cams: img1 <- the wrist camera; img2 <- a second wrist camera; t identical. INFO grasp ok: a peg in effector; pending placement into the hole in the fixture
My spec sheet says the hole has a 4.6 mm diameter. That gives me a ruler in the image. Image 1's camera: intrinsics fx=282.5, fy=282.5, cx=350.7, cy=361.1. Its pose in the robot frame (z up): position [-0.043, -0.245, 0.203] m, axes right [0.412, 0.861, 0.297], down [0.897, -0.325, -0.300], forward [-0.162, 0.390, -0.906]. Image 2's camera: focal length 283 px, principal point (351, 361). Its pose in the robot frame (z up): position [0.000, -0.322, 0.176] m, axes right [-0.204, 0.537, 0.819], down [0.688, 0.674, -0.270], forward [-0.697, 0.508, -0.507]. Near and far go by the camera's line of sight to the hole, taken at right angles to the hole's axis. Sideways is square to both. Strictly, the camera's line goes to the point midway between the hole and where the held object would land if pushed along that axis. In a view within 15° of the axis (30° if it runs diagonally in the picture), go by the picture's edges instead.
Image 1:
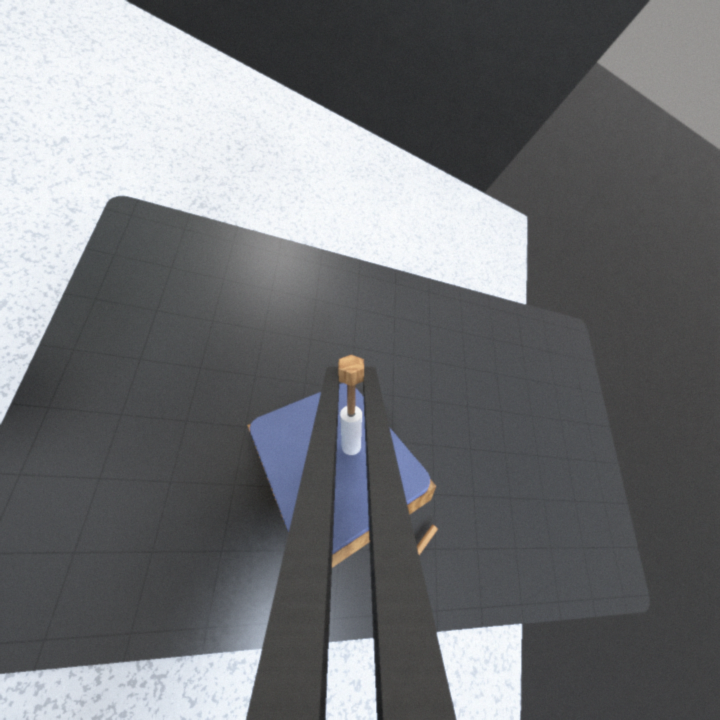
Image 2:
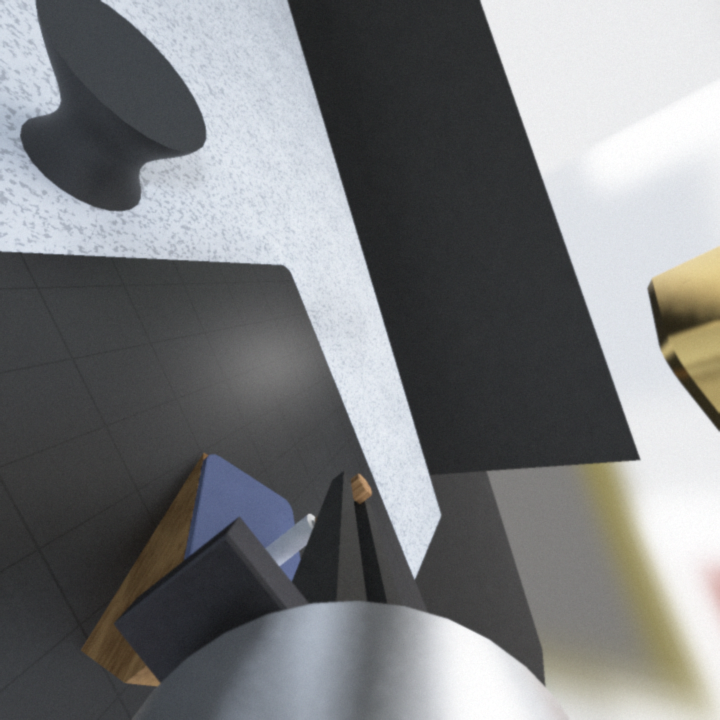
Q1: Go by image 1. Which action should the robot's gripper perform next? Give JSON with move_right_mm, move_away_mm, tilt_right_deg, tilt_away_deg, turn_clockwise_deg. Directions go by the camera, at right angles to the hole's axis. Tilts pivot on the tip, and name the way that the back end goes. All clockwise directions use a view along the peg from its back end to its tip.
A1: {"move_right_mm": 0.0, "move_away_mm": 0.1, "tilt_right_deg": 0, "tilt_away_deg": 0, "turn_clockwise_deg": 0}
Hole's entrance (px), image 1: (351, 413)
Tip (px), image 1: (351, 411)
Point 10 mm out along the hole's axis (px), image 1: (351, 401)
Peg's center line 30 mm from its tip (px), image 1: (351, 368)
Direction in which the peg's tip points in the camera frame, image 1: [0.00, 0.77, 0.64]
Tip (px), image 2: (316, 521)
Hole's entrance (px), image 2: (314, 524)
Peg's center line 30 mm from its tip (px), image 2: (360, 487)
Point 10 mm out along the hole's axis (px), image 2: (328, 512)
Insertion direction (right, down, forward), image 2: [-0.78, 0.62, 0.00]
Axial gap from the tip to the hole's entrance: 0.2 cm
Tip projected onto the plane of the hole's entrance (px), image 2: (314, 524)
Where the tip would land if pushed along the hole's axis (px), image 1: (351, 413)
